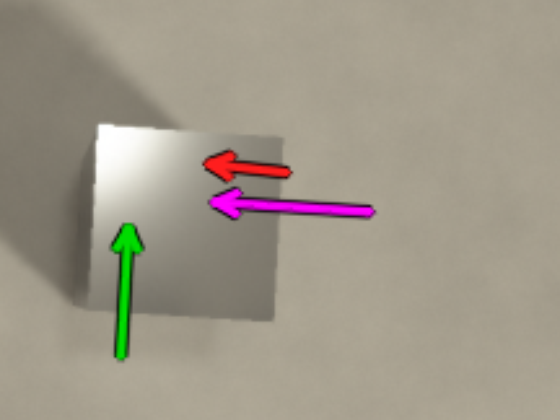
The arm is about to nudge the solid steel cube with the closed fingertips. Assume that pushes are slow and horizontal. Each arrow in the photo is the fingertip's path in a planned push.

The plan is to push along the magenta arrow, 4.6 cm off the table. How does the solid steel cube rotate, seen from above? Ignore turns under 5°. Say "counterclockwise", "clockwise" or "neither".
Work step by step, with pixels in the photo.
The push goes from (369, 211) to (215, 202).
In the photo, it goes mostly left.
The center of mass is at (165, 231). Projected to the push's height, it's at (179, 225).
The push's line passes above the center of mass.
Pushing left, above the center of mass, turns it counterclockwise.
Answer: counterclockwise
